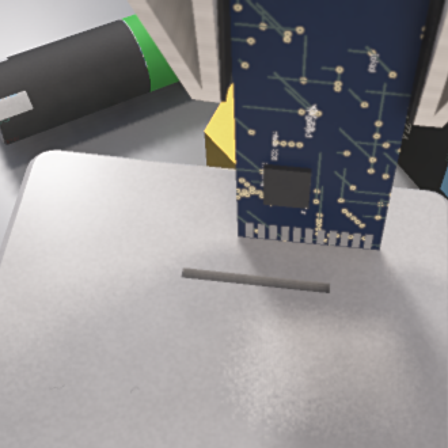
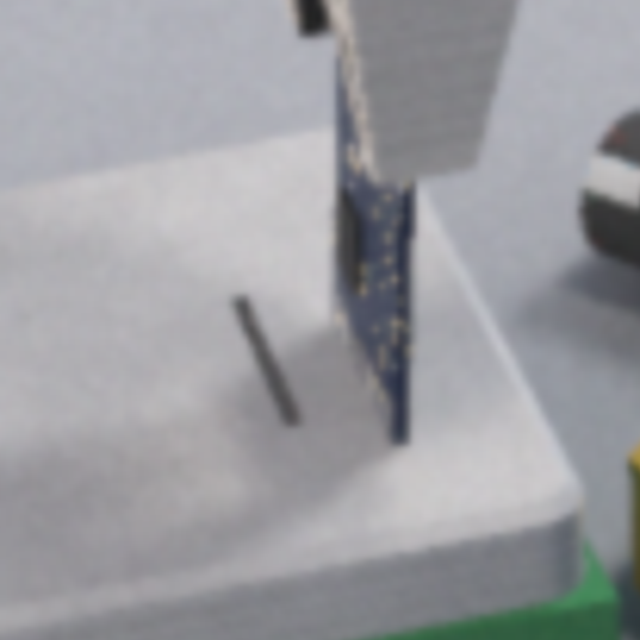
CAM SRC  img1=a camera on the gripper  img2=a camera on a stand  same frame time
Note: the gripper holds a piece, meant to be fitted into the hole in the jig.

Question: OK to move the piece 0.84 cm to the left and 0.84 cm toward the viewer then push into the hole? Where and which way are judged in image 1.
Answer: Not yet. Tilt the piece's tail end 5 deg toward the viewer, pivoting on its tip. Then make that move, and slide it straight in.
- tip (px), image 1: (309, 240)
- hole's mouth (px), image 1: (256, 280)
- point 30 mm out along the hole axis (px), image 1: (258, 161)
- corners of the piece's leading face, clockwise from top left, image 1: (238, 230), (379, 243), (379, 251), (237, 237)
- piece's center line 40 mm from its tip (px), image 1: (325, 42)
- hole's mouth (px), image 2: (266, 359)
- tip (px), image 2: (369, 382)
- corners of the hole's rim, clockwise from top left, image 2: (229, 298), (247, 294), (304, 424), (285, 427)
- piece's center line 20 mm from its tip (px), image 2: (373, 205)
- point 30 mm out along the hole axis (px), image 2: (243, 101)
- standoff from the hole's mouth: 0.05 cm
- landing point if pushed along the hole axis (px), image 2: (370, 385)
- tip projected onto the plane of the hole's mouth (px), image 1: (308, 242)
